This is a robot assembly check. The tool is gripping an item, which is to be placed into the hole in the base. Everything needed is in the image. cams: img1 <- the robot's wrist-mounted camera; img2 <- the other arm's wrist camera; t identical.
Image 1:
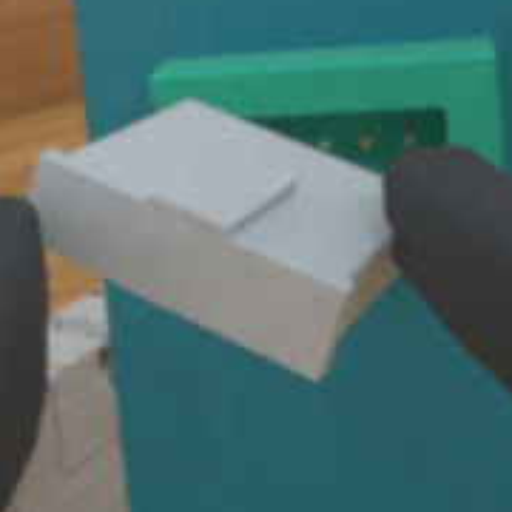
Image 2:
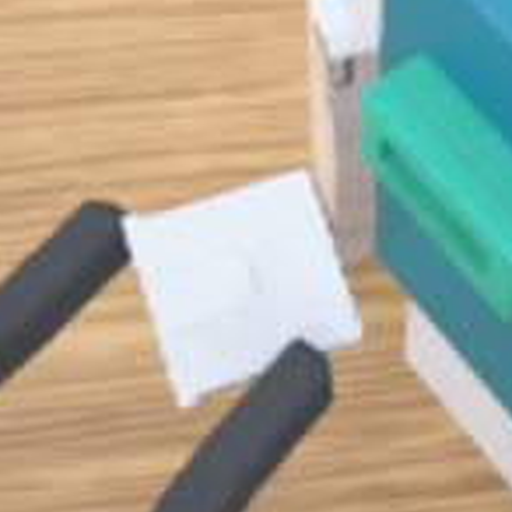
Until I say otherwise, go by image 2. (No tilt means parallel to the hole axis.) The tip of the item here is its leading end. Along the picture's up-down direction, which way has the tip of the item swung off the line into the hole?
Downward
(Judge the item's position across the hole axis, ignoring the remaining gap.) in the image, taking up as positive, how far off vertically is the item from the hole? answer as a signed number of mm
+1.8 mm
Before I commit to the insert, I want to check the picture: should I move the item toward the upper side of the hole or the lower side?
Move it toward the lower side in the picture.
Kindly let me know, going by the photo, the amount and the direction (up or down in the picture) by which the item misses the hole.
Up, 1.8 mm
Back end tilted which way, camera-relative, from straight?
Away from the camera.
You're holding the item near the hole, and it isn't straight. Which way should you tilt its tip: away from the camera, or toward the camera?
away
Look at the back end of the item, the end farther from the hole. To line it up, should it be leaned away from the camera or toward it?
Toward it
